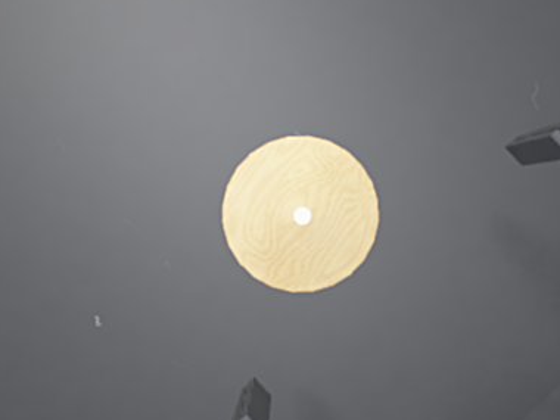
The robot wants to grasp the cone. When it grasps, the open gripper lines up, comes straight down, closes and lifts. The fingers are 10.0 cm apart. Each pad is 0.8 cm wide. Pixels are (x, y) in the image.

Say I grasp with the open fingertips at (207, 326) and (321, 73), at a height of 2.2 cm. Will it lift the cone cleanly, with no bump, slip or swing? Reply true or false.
false
